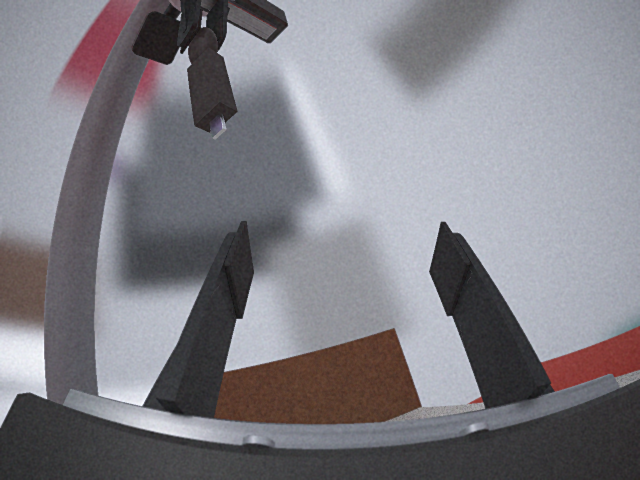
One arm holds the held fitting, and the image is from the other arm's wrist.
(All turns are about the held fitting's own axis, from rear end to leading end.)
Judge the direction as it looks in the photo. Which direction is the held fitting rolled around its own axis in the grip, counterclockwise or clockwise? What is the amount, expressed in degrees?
clockwise, 11°
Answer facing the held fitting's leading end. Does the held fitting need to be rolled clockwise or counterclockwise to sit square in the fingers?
counterclockwise
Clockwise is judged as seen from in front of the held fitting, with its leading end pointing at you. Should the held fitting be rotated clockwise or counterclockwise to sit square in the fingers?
counterclockwise
